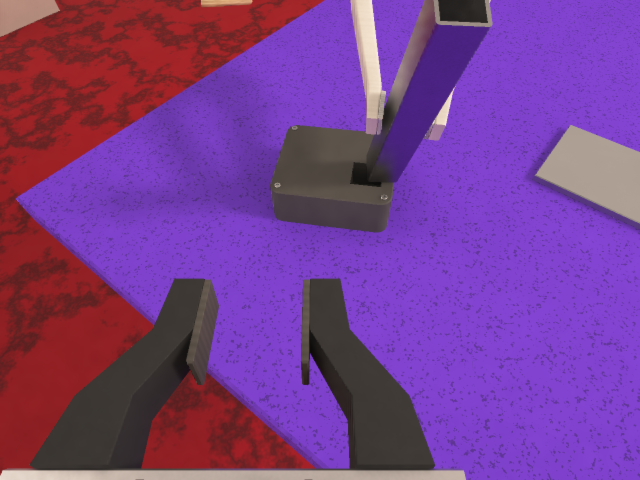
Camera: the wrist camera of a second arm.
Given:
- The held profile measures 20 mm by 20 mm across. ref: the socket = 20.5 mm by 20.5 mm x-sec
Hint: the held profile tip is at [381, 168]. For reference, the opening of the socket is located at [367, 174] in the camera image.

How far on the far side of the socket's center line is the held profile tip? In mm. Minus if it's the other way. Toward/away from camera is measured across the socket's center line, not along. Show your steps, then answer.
Bottom at [381, 168], socket at [367, 174]
Gap along the axis ≈ 5.0 mm
Pushed straight in, it lands at [381, 173]
Its miss has a component of 2.3 px to the far side
Scale that way ≈ 1.07 px/mm
Offset = 2.3 / 1.07 = 2.1 mm
Answer: 2.1
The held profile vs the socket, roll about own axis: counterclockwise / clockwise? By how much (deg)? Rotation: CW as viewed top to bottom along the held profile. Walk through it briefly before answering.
Across its bottom, its midline runs from [366, 167] to [396, 168]
Matched to the socket, that would run from [366, 165] to [396, 170]
So it's rolled about 10° counterclockwise
Answer: 10° counterclockwise
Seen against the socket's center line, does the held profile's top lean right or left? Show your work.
Bottom at [381, 168]
50 mm back along its center line: [401, 128]
If it were straight, that would be at [391, 103]
The difference has a component of 12.3 px right
At about 1.83 px/mm, that's 12.3 / 1.83 = 6.7 mm
Its top leans asin(6.7 / 50) = 8° that way, so its bottom points left
Answer: Right
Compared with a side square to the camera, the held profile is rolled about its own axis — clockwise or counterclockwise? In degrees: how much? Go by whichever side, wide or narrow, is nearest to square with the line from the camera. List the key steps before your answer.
Across its bottom, its midline runs from [366, 167] to [396, 168]
Square to the camera, that would run from [368, 161] to [395, 174]
So it's rolled about 26° counterclockwise
Answer: 26° counterclockwise
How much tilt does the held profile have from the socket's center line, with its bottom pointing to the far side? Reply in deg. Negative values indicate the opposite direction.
19
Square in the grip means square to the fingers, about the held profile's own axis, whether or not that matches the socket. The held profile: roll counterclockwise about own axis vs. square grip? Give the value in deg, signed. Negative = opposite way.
9
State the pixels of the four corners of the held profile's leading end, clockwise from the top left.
[366, 154], [396, 154], [397, 182], [367, 181]
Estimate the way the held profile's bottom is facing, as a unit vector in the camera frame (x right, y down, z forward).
[-0.06, 0.27, 0.96]
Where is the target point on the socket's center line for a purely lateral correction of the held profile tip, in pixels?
[367, 168]
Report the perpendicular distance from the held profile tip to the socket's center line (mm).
9.3
